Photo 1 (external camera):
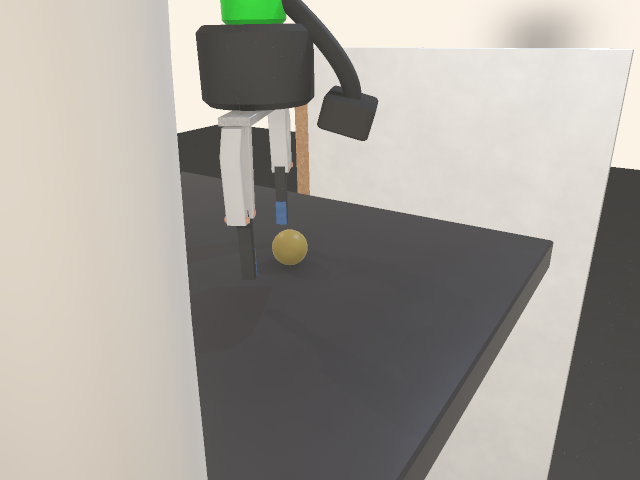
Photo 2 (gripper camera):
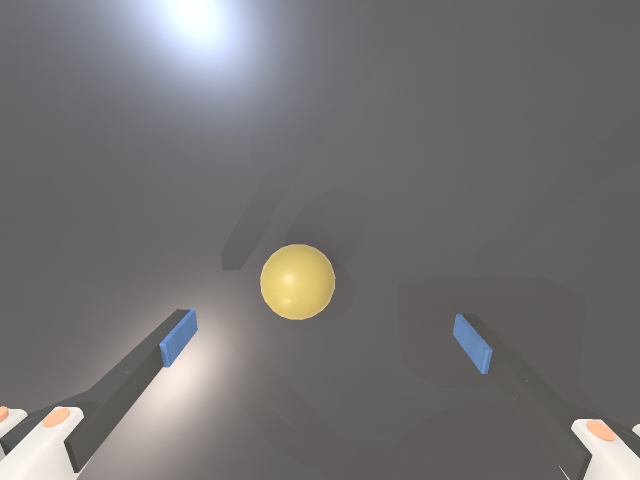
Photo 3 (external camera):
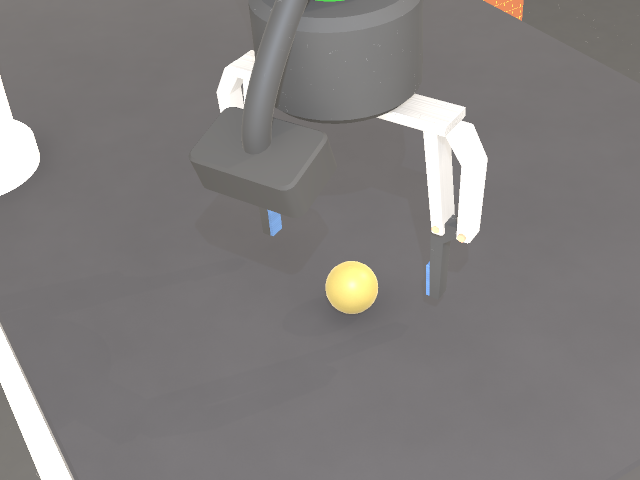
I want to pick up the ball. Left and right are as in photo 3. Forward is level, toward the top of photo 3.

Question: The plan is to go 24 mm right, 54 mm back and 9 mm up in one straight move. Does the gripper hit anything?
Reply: No.
